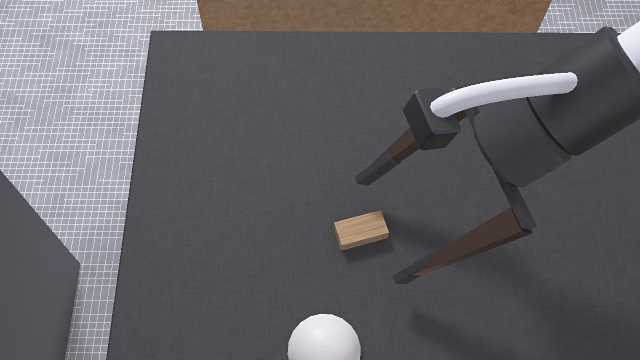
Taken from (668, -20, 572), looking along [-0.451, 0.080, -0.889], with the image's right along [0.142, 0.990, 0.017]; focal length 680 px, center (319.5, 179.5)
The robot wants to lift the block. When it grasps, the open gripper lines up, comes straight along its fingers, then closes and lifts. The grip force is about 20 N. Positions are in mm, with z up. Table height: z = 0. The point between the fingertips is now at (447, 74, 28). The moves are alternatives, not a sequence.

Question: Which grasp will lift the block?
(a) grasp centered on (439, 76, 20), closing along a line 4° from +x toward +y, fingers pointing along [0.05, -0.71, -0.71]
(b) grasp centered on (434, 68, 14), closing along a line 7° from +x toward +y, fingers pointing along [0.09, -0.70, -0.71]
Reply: (b)

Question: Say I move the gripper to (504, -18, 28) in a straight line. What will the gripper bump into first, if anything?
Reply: The dome

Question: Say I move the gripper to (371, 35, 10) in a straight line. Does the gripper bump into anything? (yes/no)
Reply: yes

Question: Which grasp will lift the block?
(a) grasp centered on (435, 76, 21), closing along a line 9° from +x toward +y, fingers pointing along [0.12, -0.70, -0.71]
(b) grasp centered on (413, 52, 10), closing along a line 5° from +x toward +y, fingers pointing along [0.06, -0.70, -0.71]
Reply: (b)

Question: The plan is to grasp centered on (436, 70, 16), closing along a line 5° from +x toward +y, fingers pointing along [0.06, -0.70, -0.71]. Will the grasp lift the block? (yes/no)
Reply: yes

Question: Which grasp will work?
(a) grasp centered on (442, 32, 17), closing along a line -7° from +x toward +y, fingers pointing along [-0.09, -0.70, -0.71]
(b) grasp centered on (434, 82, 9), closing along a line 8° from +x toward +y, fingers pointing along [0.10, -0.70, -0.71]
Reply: (b)

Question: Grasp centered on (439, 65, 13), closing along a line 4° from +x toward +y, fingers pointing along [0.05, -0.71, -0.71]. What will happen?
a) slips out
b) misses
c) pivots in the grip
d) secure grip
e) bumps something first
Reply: d

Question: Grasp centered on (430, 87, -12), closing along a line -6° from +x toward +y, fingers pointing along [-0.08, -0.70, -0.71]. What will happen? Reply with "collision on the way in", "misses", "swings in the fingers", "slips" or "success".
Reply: collision on the way in

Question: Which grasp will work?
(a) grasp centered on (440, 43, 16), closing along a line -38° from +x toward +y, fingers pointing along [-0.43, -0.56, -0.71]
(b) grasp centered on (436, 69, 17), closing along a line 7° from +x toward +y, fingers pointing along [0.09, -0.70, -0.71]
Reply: (b)
